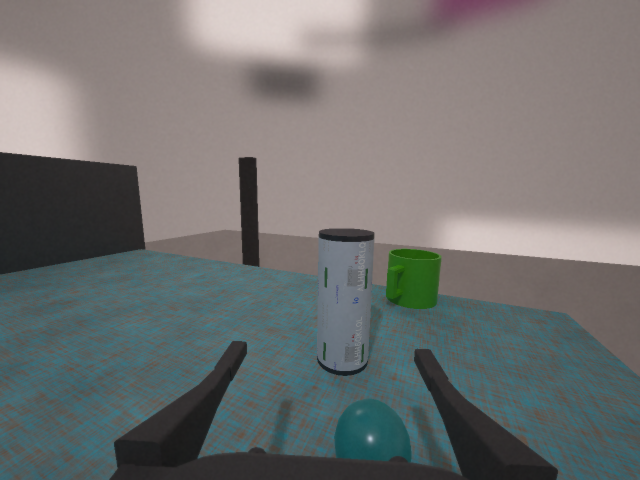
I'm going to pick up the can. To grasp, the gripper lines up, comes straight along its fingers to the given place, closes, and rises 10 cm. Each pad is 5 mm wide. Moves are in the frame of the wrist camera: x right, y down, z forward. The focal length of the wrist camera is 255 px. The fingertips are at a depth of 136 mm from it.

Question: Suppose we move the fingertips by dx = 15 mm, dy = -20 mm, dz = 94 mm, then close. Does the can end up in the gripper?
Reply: No
